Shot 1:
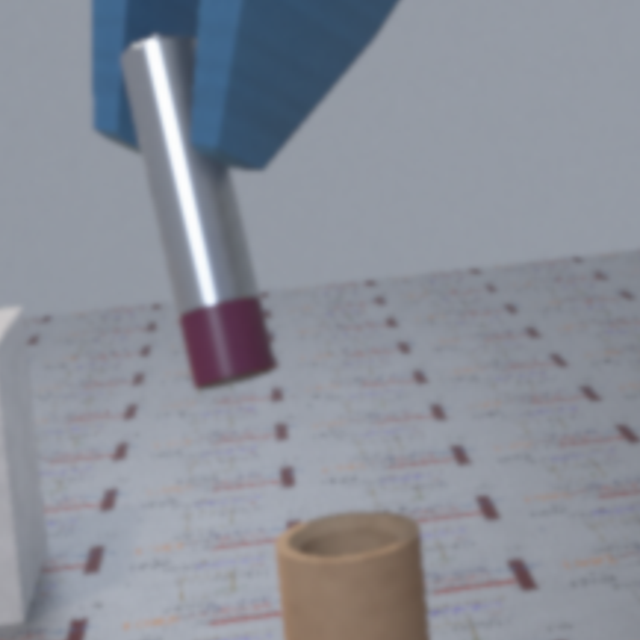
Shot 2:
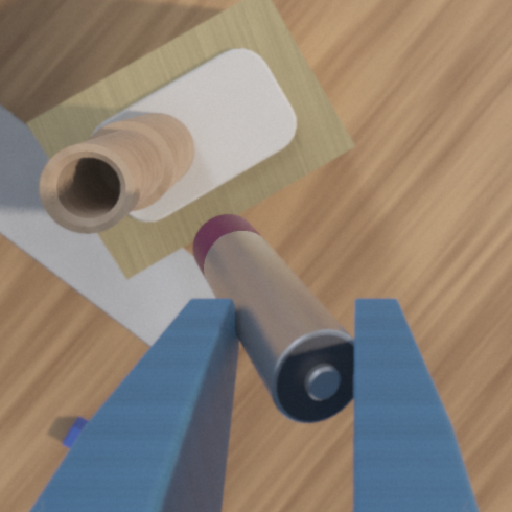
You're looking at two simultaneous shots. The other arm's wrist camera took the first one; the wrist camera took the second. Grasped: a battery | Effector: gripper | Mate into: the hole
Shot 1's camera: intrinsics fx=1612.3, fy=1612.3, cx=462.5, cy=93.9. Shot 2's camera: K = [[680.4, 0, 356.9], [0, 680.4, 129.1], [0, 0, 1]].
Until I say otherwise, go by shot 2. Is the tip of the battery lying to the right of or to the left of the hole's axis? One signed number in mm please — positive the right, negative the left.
25.2

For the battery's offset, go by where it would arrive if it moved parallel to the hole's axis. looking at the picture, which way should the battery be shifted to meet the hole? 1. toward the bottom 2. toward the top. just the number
2

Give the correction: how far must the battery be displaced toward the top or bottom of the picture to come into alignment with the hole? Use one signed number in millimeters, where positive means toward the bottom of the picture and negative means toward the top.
-7.3 mm

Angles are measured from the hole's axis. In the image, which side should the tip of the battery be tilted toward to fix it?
Right

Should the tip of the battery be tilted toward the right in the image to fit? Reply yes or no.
yes

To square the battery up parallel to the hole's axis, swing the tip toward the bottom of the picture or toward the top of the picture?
down
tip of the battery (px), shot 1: (236, 380)
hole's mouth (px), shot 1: (347, 535)
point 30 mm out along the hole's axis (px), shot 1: (322, 268)
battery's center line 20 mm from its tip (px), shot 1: (200, 225)
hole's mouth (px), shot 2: (86, 189)
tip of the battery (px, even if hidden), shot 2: (224, 244)
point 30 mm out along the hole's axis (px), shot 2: (20, 226)
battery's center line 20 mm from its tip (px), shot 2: (258, 291)
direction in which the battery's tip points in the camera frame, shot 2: [-0.40, -0.16, 0.90]
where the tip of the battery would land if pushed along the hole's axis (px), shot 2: (231, 226)
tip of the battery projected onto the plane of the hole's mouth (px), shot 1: (246, 485)
